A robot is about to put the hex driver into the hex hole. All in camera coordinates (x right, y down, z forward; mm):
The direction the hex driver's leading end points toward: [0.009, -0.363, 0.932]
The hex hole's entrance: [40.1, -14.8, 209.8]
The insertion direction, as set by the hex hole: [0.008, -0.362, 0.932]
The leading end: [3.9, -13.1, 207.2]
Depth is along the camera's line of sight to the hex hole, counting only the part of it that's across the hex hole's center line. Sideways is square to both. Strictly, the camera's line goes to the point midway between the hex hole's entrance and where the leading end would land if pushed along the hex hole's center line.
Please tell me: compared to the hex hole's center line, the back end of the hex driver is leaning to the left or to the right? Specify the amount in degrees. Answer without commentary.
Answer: 0°
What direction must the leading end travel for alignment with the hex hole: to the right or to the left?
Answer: right
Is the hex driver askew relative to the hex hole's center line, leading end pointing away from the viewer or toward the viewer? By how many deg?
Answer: 0°
